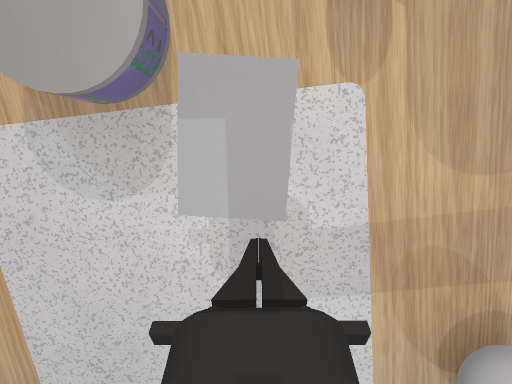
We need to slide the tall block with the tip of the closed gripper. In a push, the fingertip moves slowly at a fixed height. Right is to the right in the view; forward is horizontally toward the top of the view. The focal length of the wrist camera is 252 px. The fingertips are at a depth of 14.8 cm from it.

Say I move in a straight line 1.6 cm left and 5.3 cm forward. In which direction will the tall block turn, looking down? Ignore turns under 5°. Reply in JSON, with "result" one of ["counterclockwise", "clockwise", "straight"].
{"result": "clockwise"}

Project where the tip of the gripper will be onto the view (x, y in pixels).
(230, 155)

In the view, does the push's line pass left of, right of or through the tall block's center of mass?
Left of it

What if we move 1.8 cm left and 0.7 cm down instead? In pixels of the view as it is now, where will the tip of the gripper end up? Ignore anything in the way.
(228, 240)

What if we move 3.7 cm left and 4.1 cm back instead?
(198, 306)

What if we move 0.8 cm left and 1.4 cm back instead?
(245, 266)
